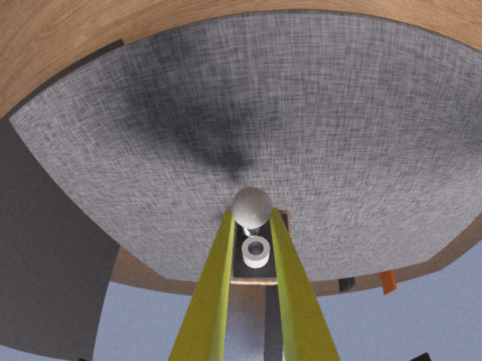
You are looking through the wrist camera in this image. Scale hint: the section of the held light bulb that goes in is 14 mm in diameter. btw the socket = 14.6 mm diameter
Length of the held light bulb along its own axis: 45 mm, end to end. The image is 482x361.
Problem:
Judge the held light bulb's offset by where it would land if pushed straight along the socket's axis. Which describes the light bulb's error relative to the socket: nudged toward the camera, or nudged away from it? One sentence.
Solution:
It's nudged away from the camera.
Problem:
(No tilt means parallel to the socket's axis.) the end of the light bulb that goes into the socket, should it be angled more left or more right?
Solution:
right
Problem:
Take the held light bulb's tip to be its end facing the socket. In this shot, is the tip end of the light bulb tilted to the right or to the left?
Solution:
It's tilted to the left.
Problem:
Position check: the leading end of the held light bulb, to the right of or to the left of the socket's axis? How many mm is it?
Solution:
4 mm left
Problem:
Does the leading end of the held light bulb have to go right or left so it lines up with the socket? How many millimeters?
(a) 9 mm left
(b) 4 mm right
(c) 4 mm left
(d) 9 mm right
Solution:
b
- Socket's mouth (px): x=255, y=248
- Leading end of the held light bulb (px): x=250, y=229
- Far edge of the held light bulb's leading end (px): x=250, y=222
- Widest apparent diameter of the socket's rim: 16 px
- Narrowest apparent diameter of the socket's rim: 14 px
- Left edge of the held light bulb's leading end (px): x=242, y=229
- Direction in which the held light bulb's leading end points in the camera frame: [0.03, 0.66, 0.75]
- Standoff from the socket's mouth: 32 mm
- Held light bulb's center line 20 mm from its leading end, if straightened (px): x=250, y=216
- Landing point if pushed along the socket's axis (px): x=251, y=246
